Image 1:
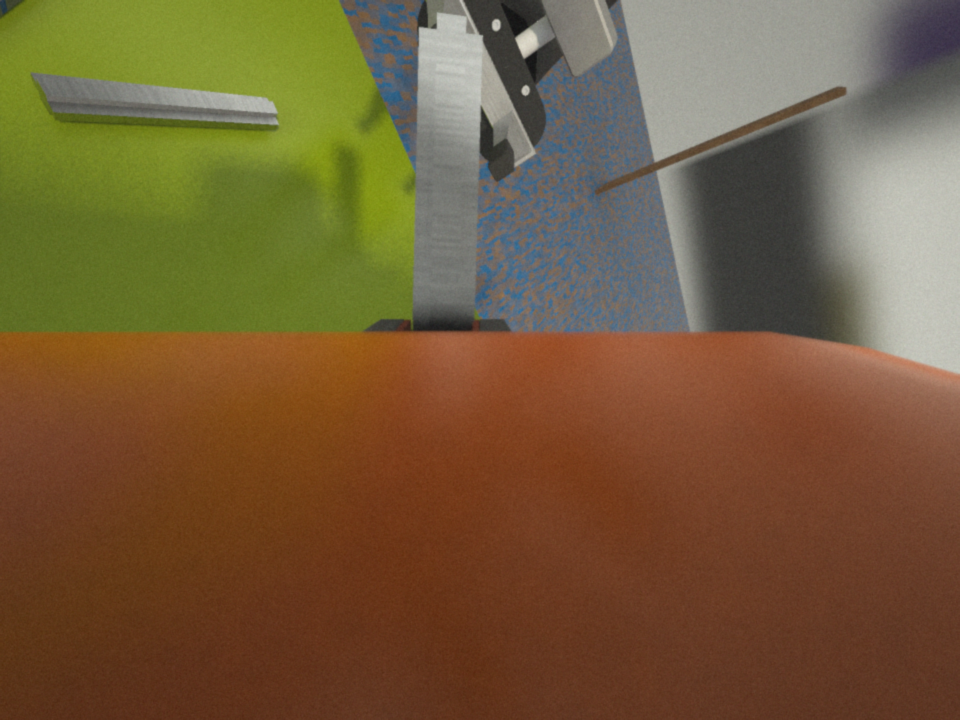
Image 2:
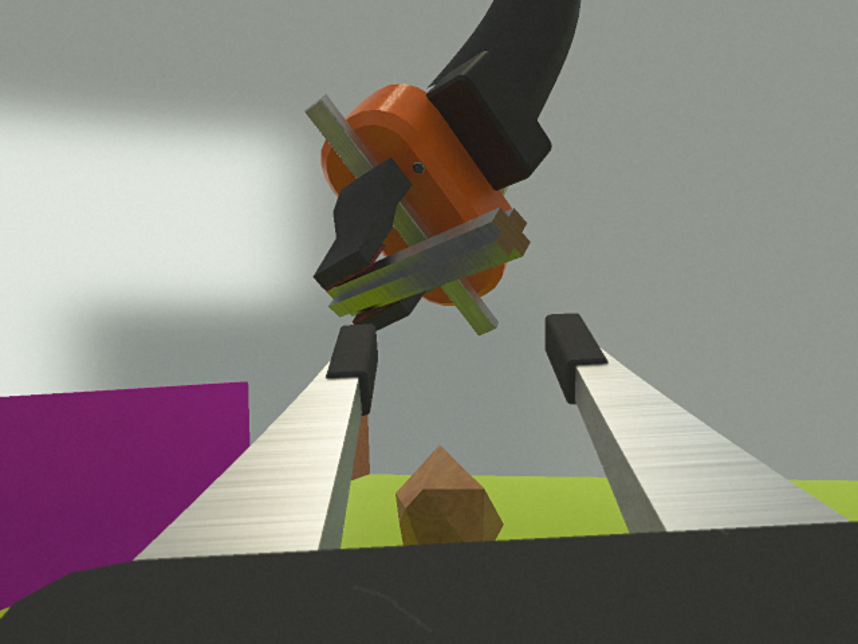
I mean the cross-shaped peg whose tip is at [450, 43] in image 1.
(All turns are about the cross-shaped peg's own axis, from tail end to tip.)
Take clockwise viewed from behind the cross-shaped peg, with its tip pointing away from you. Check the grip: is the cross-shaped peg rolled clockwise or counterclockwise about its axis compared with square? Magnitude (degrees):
clockwise, 6 deg
